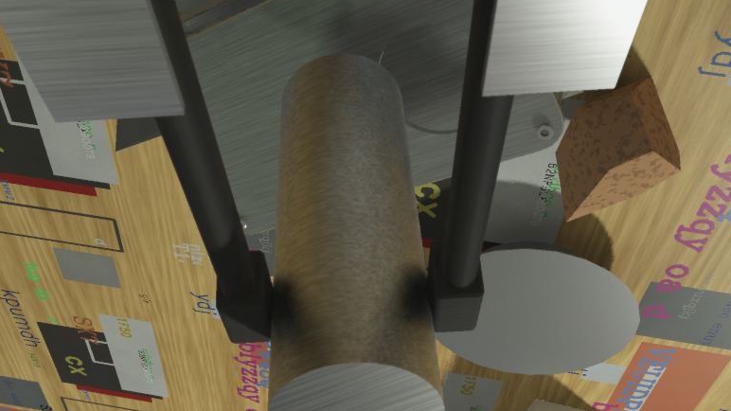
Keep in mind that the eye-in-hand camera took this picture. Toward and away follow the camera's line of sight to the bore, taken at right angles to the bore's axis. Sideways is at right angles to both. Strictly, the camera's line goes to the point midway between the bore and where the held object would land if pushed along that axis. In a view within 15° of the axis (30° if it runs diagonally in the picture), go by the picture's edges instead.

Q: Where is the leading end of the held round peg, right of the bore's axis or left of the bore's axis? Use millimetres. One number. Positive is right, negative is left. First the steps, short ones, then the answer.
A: Tip at [341, 106], bore at [435, 81]
Gap along the axis ≈ 14.3 mm
Pushed straight in, it lands at [357, 82]
Its miss has a component of 67.4 px left
Scale that way ≈ 3.78 px/mm
Offset = 67.4 / 3.78 = 17.8 mm
Final answer: -17.8
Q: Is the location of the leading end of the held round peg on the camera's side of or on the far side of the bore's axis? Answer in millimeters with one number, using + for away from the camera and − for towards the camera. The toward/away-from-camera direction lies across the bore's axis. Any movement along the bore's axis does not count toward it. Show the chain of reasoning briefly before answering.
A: Tip at [341, 106], bore at [435, 81]
Gap along the axis ≈ 14.3 mm
Pushed straight in, it lands at [357, 82]
Its miss has a component of 39.1 px away from the camera
Scale that way ≈ 3.36 px/mm
Offset = 39.1 / 3.36 = 11.6 mm
Final answer: 11.6
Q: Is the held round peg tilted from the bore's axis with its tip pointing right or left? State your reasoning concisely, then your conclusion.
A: Tip at [341, 106]
50 mm back along its center line: [347, 240]
If it were straight, that would be at [272, 214]
The difference has a component of 78.4 px right
At about 4.73 px/mm, that's 78.4 / 4.73 = 16.6 mm
Its back end leans asin(16.6 / 50) = 19° that way, so its tip points left
Final answer: left
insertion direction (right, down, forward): [0.30, -0.57, 0.76]
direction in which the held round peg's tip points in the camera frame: [-0.02, -0.68, 0.73]
